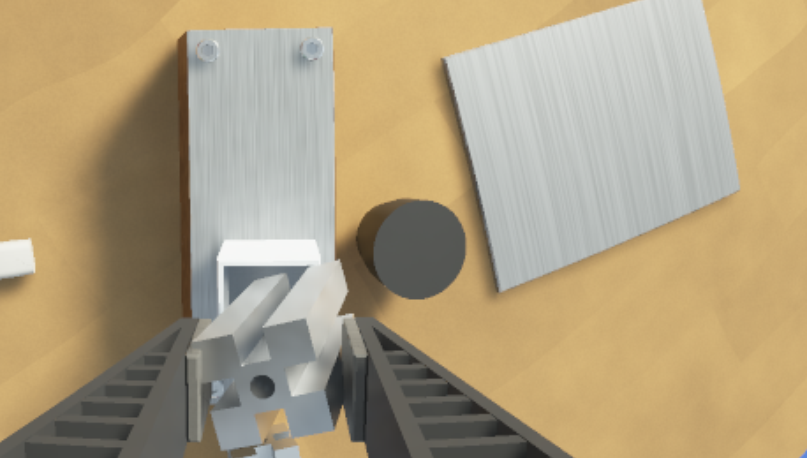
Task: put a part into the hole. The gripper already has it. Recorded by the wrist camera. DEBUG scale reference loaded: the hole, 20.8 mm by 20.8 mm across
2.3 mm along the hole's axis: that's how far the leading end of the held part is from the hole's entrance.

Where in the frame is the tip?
(308, 311)

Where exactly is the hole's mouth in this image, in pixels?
(268, 310)

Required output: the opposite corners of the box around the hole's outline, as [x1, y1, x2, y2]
[223, 265, 314, 353]

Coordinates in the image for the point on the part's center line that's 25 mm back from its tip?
(290, 341)

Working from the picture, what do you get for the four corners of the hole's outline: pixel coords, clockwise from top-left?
(223, 266), (314, 265), (313, 352), (224, 353)

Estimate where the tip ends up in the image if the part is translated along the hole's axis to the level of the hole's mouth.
(307, 309)

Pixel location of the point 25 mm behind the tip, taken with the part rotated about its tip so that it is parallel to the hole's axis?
(312, 341)

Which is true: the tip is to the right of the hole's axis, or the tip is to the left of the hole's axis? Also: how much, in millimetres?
9 mm right

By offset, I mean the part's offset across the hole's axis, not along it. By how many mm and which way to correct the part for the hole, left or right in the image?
9 mm left

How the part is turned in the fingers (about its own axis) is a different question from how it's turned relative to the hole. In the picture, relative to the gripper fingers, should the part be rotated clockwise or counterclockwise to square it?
It should be rotated clockwise.

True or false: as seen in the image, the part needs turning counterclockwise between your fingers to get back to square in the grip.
False

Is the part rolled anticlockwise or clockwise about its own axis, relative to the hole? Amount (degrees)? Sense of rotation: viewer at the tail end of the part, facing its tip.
14.8° anticlockwise

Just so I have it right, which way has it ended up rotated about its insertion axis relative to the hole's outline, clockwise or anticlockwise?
Anticlockwise

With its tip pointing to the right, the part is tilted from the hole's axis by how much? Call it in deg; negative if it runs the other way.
10.0
